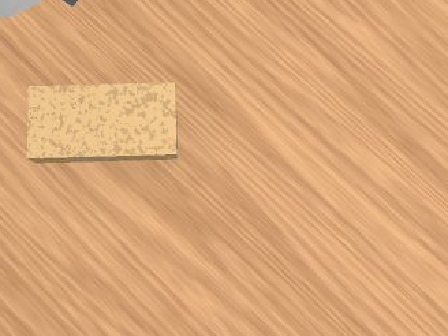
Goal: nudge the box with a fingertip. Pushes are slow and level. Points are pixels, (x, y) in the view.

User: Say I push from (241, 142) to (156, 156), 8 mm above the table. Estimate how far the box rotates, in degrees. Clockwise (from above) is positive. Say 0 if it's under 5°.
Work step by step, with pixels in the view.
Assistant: In the view, it goes mostly left.
The center of mass is at (104, 123).
The push's line passes below the center of mass.
Pushing left, below the center of mass, turns it clockwise.
Answer: 12
